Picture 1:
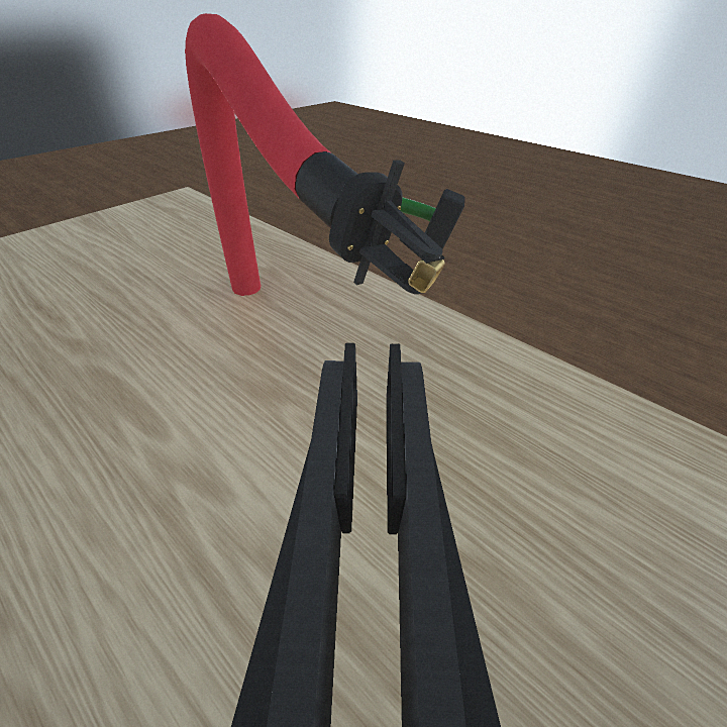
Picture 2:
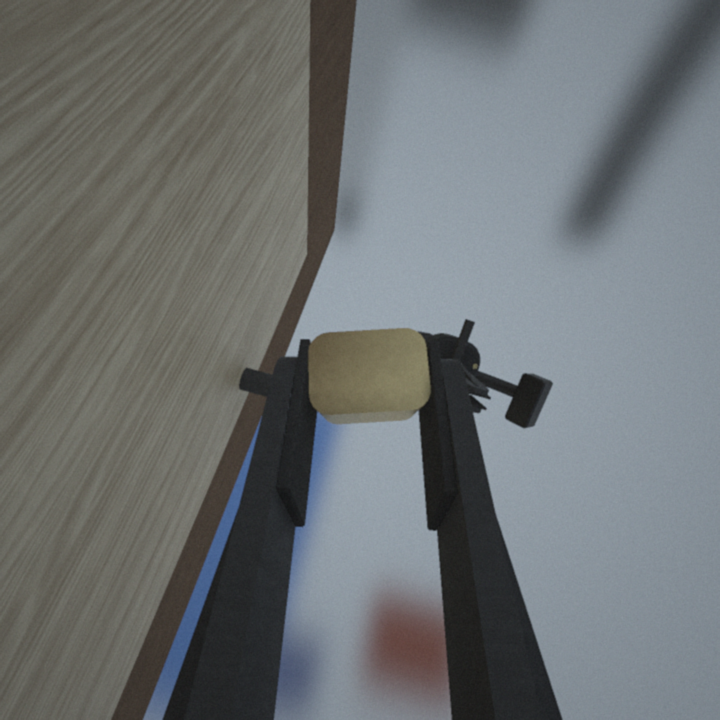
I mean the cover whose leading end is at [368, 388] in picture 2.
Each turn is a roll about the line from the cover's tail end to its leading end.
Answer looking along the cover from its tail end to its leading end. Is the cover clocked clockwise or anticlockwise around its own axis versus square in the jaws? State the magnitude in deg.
Anticlockwise, 4 degrees
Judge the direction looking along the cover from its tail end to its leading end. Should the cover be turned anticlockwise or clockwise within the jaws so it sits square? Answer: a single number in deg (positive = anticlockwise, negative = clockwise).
-4
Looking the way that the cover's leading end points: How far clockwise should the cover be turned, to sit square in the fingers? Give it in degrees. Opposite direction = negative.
4
